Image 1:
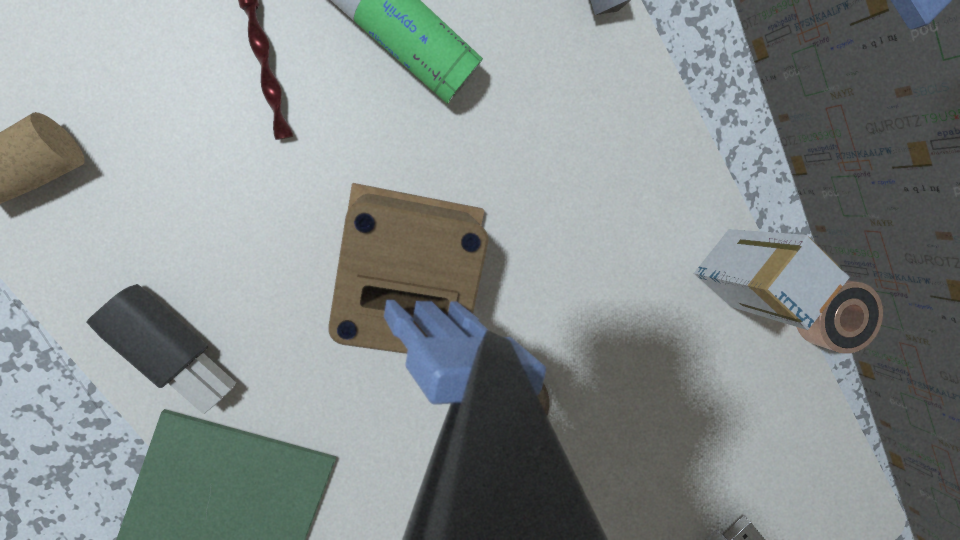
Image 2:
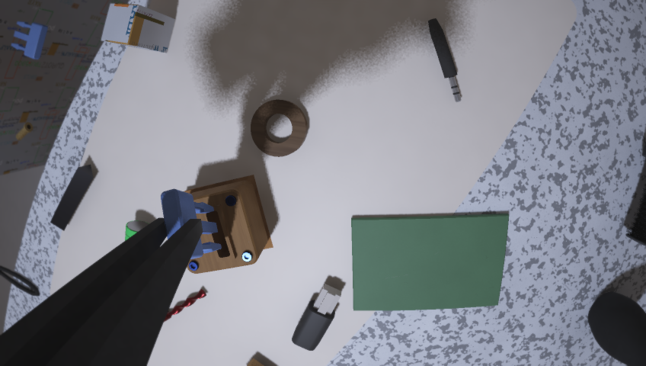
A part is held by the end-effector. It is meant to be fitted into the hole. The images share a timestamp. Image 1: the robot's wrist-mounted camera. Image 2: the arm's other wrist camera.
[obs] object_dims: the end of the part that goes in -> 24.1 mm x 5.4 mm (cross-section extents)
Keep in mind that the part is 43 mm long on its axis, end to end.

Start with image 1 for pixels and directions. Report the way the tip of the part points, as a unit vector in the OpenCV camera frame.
[-0.44, -0.31, 0.84]
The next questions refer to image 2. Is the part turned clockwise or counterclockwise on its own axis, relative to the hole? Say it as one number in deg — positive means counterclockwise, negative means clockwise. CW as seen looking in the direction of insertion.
1
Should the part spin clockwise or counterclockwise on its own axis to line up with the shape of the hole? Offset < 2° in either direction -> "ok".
ok
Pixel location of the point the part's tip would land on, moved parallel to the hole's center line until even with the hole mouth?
(215, 226)
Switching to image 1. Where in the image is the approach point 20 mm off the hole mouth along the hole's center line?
(405, 325)
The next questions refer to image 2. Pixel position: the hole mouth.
(217, 234)
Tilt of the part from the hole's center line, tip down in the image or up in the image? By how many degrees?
down, 19°
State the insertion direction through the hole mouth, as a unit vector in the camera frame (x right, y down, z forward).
[0.03, -0.17, 0.98]
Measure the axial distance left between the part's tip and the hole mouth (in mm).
4.4 mm
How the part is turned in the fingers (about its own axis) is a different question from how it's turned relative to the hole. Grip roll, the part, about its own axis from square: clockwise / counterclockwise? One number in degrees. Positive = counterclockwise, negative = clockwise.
14
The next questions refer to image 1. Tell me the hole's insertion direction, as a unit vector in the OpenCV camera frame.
[-0.15, -0.23, 0.96]
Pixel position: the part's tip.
(421, 309)
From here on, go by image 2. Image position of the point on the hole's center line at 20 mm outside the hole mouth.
(204, 247)
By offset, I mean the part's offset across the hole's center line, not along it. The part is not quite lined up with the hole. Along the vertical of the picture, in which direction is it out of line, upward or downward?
Upward
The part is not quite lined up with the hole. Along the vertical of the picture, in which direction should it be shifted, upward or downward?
Downward
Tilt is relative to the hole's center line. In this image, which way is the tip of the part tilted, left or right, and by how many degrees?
Right, 2 degrees
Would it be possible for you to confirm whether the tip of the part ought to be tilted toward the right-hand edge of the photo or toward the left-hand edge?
It ought to be tilted toward the left-hand edge.
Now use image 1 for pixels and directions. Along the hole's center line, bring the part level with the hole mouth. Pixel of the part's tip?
(421, 305)
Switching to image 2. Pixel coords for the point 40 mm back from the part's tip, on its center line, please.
(176, 224)
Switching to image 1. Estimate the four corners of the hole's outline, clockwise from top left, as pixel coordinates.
(362, 284), (450, 298), (445, 320), (359, 306)
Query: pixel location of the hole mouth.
(405, 302)
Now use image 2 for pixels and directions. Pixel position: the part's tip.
(212, 228)
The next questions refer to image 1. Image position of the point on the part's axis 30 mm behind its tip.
(466, 357)
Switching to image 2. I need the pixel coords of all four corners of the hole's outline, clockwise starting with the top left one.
(205, 212), (216, 210), (230, 256), (219, 258)
